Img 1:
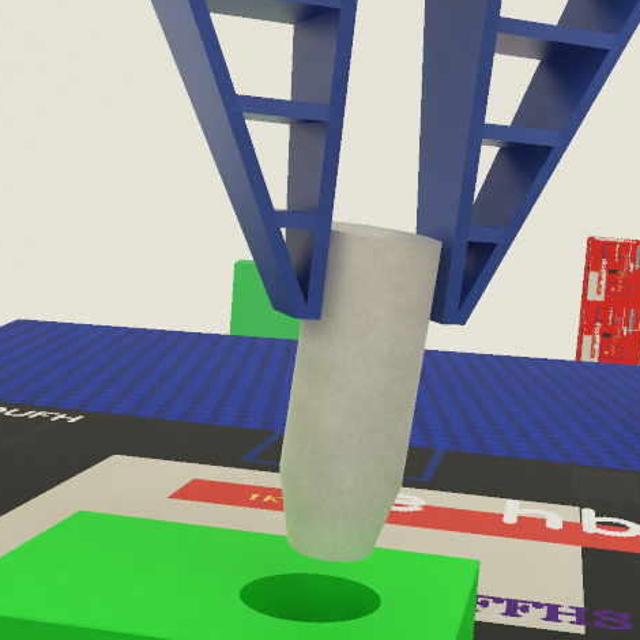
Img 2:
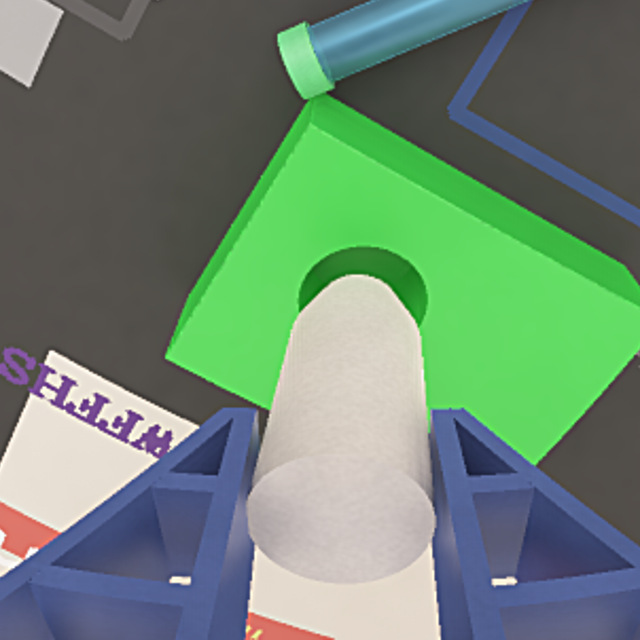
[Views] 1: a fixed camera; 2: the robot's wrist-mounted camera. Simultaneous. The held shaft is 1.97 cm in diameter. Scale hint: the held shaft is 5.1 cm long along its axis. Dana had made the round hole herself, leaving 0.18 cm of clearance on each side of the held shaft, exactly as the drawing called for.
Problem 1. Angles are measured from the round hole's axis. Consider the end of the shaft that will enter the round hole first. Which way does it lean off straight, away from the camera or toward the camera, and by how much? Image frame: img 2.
Away from the camera, 5°

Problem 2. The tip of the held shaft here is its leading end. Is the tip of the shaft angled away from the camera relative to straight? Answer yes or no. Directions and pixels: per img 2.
yes

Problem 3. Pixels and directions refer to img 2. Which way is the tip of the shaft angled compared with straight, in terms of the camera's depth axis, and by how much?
Away from the camera, 5°

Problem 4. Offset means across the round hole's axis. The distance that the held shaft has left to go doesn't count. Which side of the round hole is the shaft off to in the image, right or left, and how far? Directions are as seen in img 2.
Left, 0.9 mm

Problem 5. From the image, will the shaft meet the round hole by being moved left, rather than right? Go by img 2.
No

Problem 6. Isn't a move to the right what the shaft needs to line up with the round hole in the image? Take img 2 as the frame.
Yes

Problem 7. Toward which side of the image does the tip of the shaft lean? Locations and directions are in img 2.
Right

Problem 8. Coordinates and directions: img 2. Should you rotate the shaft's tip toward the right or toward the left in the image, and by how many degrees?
Toward the left, 3°

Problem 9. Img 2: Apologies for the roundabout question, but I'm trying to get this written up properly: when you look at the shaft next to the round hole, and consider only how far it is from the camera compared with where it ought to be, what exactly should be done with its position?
Move it farther from the camera

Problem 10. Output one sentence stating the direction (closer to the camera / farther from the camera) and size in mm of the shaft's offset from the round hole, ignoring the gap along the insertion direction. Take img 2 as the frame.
The shaft is 4.4 mm closer to the camera.
